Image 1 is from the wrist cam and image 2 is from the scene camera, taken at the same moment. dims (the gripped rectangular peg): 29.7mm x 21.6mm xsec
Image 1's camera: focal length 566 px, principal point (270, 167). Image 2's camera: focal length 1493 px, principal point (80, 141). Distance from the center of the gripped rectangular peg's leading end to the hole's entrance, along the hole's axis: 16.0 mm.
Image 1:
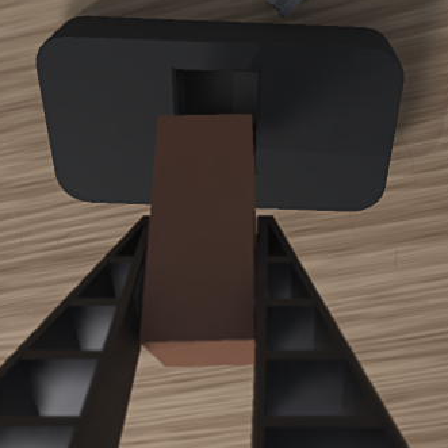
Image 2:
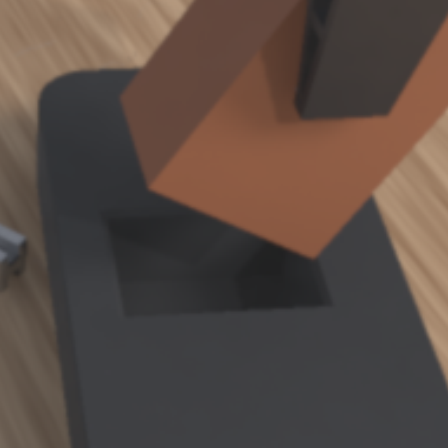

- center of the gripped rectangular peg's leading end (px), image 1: (210, 147)
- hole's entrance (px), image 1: (217, 123)
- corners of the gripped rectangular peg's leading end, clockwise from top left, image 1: (157, 115), (251, 114), (254, 173), (176, 174)
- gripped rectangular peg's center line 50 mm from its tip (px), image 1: (205, 352)
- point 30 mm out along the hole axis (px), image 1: (206, 180)
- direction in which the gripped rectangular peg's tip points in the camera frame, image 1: [-0.02, -0.88, 0.47]
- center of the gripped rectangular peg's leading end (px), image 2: (215, 177)
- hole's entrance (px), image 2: (213, 256)
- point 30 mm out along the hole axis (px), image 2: (232, 99)
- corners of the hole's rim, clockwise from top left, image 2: (107, 213), (293, 205), (325, 301), (124, 312)
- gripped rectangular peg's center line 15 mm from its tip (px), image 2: (277, 102)
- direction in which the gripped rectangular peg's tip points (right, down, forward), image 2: [-0.54, 0.72, 0.44]
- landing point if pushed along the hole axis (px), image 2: (206, 257)
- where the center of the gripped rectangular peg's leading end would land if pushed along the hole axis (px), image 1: (216, 119)

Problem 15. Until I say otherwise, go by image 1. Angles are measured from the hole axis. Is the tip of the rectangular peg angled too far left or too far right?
Too far left

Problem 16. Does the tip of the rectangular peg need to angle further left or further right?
Further right

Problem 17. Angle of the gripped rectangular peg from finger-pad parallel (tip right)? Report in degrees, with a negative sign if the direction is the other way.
-1

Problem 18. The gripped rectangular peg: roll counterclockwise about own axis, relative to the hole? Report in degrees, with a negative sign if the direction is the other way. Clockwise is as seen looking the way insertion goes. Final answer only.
+3

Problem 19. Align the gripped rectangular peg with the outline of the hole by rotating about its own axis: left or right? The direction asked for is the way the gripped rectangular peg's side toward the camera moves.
right

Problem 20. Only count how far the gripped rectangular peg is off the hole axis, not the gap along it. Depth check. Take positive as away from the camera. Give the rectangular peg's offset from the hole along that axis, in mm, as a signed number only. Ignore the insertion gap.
-1

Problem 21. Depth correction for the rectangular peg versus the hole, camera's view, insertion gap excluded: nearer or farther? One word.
farther

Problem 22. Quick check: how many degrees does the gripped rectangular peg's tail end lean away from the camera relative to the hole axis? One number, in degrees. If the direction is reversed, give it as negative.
+31

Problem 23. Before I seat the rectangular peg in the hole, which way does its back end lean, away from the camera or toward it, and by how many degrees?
Away from the camera, by 31 degrees.
